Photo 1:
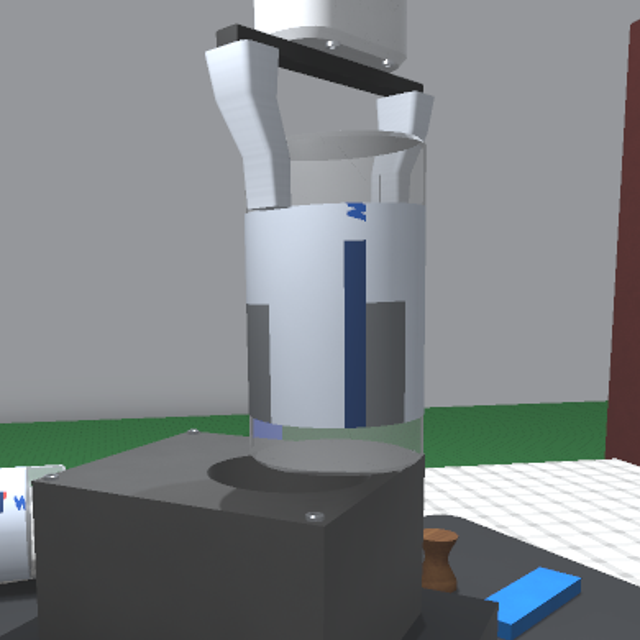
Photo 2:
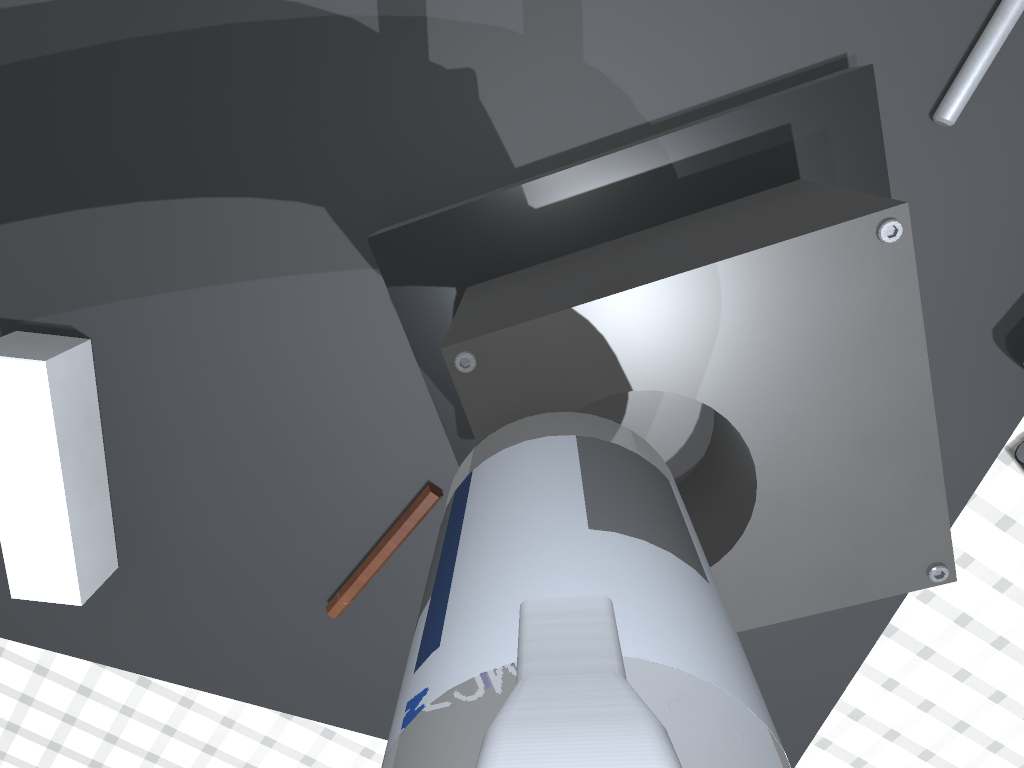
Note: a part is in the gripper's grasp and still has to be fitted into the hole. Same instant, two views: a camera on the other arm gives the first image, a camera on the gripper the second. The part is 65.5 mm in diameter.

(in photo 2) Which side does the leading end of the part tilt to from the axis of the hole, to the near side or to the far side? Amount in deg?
1 deg to the far side
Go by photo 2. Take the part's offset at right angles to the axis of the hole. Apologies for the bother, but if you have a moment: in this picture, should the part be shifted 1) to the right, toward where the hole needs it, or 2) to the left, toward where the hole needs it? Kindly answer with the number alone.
1
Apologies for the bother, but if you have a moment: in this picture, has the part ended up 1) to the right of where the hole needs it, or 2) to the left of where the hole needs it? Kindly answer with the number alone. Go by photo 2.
2
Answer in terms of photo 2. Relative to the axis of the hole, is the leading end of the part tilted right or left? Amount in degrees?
0 deg
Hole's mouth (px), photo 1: (288, 471)
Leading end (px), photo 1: (335, 455)
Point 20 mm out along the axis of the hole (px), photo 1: (288, 422)
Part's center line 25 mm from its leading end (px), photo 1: (334, 391)
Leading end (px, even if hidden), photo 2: (562, 516)
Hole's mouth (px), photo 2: (641, 495)
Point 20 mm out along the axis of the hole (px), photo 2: (652, 534)
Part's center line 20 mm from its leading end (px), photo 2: (565, 557)
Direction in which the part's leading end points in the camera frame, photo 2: [0.03, -0.34, 0.94]
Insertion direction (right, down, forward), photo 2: [0.04, -0.36, 0.93]
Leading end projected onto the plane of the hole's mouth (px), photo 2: (561, 498)
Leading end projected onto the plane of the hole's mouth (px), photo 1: (335, 480)
